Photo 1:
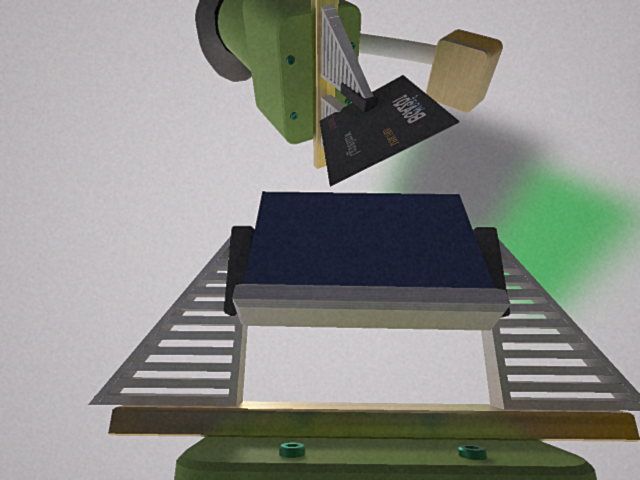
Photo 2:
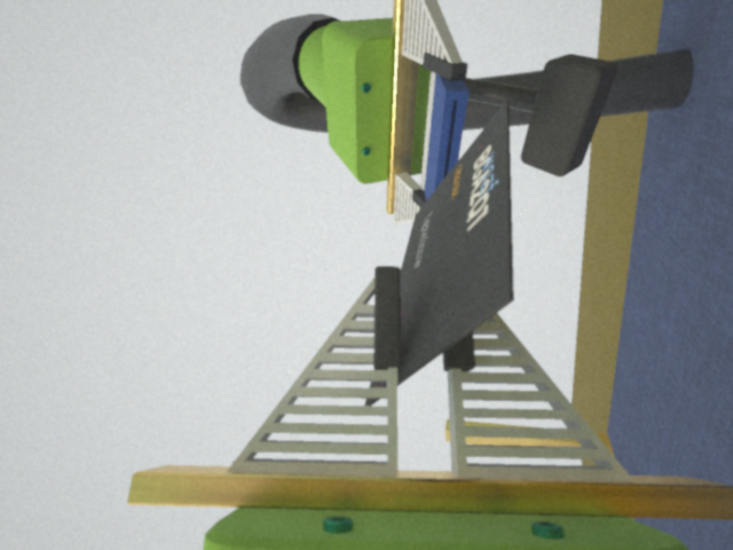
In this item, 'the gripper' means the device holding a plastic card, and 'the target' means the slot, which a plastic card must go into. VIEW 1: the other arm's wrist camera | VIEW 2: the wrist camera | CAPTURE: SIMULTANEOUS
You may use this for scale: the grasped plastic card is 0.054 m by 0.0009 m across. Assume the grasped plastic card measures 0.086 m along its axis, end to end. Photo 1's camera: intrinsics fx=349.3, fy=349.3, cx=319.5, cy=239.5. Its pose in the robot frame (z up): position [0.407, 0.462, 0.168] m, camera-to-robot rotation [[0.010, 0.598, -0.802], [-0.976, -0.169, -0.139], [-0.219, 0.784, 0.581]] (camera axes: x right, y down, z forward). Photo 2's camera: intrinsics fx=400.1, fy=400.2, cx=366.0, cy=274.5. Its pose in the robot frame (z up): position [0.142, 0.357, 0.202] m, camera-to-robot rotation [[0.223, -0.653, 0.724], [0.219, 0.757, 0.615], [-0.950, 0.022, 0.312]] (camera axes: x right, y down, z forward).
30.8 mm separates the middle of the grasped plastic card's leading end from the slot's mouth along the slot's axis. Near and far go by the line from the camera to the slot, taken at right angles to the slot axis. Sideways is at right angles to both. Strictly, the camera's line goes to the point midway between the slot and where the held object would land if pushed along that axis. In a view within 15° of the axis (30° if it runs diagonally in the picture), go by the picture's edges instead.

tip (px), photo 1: (391, 155)
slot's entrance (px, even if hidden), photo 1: (359, 203)
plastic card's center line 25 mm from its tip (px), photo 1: (379, 133)
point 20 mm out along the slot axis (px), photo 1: (356, 165)
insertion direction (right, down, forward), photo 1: [-0.02, 0.74, -0.67]
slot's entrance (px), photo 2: (447, 165)
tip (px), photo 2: (455, 165)
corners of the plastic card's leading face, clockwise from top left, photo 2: (503, 102), (506, 104), (418, 213), (416, 212)
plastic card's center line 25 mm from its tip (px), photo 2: (449, 204)
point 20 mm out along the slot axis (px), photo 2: (453, 187)
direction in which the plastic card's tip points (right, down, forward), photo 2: [0.24, -0.68, 0.69]
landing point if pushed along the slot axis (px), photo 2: (445, 133)
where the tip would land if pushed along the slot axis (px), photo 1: (402, 210)
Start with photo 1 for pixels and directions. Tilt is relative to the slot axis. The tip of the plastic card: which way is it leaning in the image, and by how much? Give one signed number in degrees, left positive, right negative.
-6.7°
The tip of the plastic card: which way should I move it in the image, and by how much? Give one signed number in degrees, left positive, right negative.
6.7°
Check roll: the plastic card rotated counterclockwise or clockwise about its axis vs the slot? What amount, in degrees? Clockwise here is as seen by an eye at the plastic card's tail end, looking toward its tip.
27.9 degrees clockwise
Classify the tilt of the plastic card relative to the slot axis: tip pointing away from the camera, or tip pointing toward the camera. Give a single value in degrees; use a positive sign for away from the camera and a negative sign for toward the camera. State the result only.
-11.2
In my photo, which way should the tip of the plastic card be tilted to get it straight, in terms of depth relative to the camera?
Away from the camera
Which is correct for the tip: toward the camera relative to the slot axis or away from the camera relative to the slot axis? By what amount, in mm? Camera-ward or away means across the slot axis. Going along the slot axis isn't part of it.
6.0 mm away
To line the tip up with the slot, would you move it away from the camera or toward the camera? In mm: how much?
6.0 mm toward
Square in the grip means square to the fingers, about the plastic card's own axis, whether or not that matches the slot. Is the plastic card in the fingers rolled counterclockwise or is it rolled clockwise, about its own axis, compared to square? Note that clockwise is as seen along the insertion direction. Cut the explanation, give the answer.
clockwise
